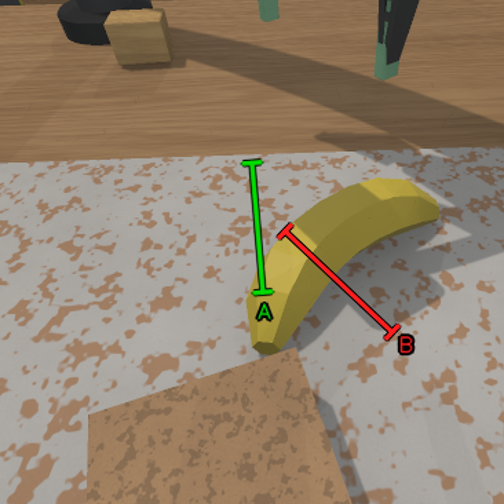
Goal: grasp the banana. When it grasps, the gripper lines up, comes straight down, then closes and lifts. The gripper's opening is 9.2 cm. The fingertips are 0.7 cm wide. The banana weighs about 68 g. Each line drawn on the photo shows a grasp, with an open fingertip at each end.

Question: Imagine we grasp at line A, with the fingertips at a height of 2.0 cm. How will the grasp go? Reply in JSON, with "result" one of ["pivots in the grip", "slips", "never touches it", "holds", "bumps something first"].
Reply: {"result": "bumps something first"}
